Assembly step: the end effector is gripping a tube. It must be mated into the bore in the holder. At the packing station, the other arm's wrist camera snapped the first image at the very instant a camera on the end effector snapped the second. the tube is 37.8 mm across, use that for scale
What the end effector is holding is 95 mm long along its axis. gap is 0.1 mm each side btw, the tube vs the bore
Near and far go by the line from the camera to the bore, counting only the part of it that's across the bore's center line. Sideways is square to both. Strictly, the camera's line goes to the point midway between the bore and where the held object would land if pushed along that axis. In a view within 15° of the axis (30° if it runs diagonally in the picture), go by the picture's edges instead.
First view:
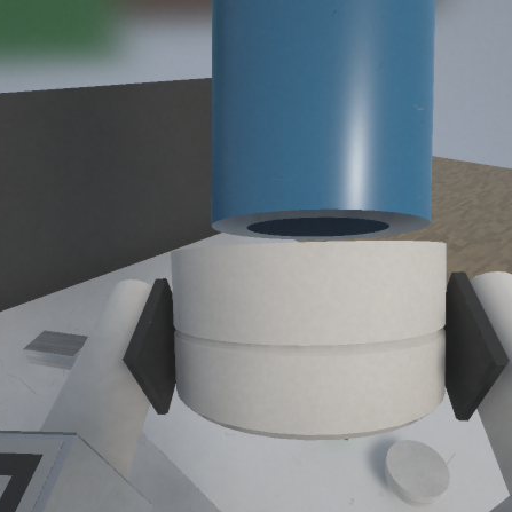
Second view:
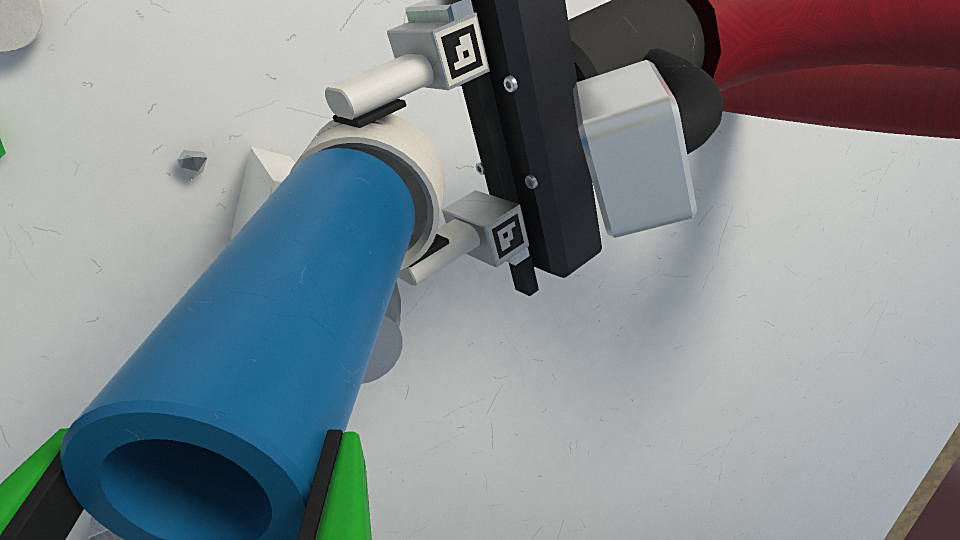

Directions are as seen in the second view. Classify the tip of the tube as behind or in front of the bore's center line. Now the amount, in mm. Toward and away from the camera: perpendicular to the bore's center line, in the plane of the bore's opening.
In front, 1 mm
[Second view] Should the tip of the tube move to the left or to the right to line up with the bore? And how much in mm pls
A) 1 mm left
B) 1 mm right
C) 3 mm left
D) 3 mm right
D
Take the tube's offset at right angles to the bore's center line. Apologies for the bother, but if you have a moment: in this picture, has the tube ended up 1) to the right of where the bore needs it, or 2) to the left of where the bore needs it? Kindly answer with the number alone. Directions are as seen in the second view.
2
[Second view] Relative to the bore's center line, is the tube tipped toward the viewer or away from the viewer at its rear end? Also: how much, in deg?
0.0 degrees
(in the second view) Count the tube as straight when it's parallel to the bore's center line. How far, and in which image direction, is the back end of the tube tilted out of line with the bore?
2.6° to the left
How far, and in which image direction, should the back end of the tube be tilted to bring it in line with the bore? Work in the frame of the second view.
2.6° to the right
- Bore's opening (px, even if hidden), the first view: x=302, y=250
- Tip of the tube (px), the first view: x=316, y=228
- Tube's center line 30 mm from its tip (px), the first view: x=318, y=60
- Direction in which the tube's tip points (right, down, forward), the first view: [-0.01, 1.00, 0.03]
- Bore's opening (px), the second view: x=362, y=211
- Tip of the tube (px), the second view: x=349, y=211
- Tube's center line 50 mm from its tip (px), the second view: x=290, y=316
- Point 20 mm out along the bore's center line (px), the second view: x=347, y=246
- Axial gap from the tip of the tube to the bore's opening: 4 mm
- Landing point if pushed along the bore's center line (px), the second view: x=352, y=205
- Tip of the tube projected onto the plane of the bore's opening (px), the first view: x=316, y=250
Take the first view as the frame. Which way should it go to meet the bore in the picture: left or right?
Left
